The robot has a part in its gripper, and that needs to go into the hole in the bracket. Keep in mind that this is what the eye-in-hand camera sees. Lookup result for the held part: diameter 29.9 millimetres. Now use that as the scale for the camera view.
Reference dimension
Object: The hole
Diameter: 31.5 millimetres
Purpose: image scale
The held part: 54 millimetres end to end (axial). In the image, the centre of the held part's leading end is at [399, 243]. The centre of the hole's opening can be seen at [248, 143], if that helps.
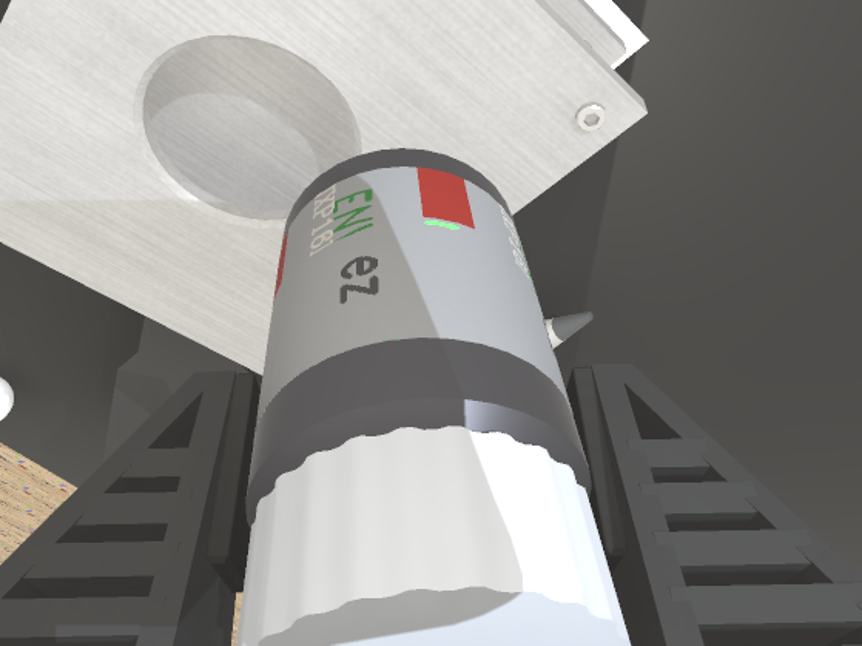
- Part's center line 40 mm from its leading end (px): [420, 514]
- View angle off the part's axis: 36°
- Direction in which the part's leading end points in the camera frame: [-0.06, -0.64, 0.77]
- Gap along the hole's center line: 18.3 mm
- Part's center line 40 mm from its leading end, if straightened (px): [371, 538]
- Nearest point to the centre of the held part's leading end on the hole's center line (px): [218, 224]
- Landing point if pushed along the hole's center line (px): [407, 160]

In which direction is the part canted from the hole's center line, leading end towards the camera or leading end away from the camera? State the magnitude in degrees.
Away, 8°

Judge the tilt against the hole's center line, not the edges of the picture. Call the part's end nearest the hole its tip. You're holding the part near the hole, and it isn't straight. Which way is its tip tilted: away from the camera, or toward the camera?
away
